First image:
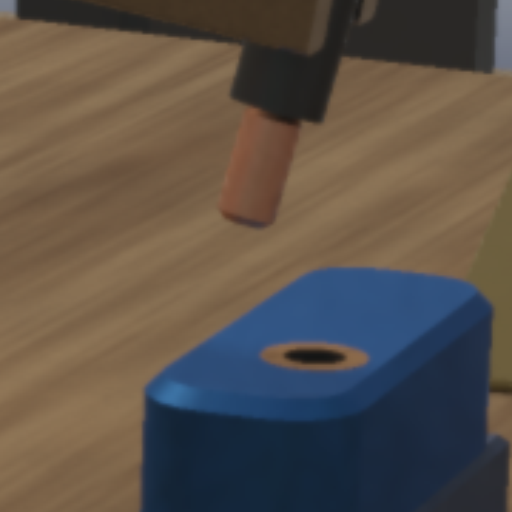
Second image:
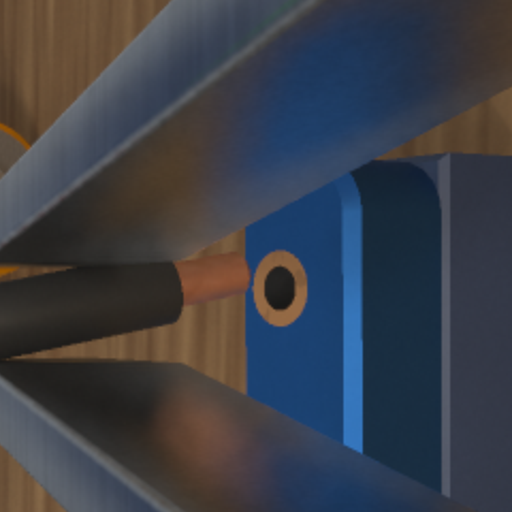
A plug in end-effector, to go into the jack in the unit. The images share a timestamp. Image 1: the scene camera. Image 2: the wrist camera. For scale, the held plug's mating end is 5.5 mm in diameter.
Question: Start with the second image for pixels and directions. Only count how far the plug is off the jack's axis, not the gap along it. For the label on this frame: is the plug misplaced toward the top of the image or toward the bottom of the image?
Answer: Top
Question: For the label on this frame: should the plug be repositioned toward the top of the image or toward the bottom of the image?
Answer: Bottom
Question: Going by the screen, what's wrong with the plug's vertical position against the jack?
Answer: It's high
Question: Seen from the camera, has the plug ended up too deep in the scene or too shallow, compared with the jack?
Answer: Too shallow
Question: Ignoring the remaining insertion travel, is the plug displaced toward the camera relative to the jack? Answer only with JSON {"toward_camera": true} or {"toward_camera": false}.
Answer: {"toward_camera": true}
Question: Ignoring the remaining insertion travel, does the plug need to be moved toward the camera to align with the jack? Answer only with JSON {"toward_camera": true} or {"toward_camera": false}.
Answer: {"toward_camera": false}
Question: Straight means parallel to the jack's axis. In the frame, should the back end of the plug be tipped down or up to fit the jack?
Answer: up
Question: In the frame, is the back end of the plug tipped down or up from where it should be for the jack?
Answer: down
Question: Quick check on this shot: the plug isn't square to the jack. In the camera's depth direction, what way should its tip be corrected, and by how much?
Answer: Away from the camera, 11°
